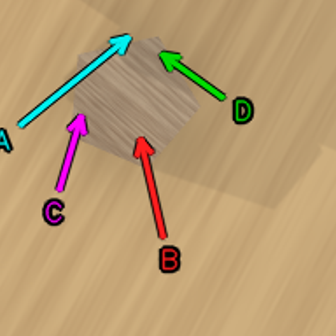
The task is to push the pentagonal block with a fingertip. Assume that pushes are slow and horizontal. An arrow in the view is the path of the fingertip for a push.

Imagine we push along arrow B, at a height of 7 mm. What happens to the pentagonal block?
It slides along with almost no turn.
